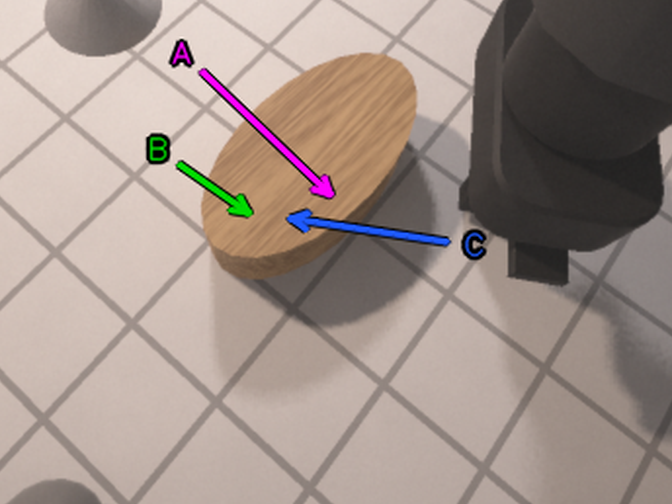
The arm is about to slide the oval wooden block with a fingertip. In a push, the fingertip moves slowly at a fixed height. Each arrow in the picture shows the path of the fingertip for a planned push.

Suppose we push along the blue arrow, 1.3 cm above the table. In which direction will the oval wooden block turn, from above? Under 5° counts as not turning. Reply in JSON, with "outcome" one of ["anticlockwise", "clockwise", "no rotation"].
{"outcome": "clockwise"}

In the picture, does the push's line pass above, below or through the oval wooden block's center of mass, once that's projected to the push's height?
Below it

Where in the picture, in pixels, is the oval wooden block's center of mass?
[312, 164]

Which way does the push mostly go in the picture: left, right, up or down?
left

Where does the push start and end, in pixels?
From [446, 241] to [291, 218]
